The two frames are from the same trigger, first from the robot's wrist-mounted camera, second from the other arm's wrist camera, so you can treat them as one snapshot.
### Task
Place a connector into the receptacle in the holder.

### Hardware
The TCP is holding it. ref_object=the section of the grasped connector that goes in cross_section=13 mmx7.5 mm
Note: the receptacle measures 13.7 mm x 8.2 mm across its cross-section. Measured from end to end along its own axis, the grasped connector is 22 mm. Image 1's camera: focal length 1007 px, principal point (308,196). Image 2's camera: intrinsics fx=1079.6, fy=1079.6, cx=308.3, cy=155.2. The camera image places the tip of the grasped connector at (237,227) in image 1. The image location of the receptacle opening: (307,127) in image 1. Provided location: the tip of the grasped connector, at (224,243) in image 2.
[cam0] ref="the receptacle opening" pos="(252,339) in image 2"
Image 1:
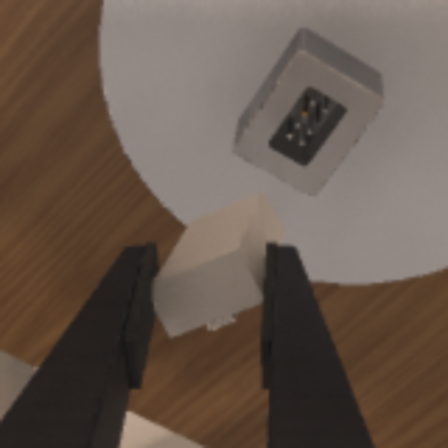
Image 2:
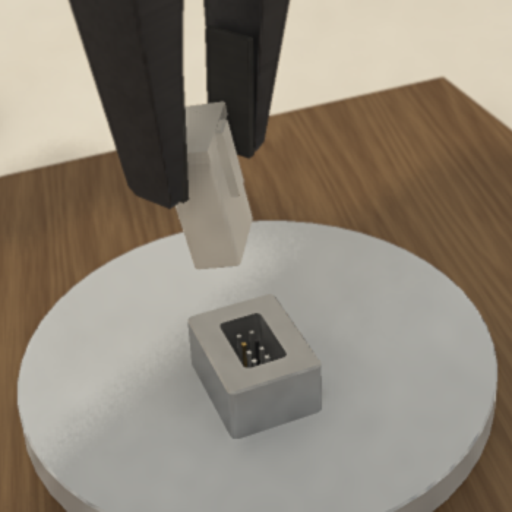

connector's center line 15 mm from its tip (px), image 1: (214,272)
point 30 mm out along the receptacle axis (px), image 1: (300,219)
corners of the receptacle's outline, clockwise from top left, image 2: (217,324), (259,311), (288,356), (245,369)
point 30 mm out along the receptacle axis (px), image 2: (244,199)
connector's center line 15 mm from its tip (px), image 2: (201,165)
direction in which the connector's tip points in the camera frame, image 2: [0.19, 0.84, 0.51]
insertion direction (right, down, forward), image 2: [0.02, 0.86, 0.51]
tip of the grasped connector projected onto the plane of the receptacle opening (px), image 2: (233,375)
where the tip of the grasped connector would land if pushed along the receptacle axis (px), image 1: (252,141)

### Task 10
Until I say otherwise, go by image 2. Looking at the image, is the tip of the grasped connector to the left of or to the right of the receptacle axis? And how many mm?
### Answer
3.7 mm left

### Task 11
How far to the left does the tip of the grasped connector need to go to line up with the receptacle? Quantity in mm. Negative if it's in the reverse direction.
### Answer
-3.7

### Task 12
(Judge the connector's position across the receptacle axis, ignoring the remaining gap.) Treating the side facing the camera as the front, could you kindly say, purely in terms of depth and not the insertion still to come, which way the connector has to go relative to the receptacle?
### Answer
Toward the back

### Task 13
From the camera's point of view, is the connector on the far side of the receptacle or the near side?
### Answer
The near side

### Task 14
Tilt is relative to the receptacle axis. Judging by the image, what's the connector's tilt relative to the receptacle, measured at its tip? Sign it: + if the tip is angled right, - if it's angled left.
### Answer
10°

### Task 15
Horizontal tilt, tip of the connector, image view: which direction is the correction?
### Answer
Left

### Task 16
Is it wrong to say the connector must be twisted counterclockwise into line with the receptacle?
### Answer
No

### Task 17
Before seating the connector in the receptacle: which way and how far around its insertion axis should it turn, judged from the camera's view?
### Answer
counterclockwise 31°

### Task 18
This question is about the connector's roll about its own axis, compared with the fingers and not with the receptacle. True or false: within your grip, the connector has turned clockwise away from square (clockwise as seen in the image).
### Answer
False

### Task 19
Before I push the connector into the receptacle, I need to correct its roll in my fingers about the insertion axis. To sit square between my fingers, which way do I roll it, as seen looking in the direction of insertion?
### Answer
Clockwise
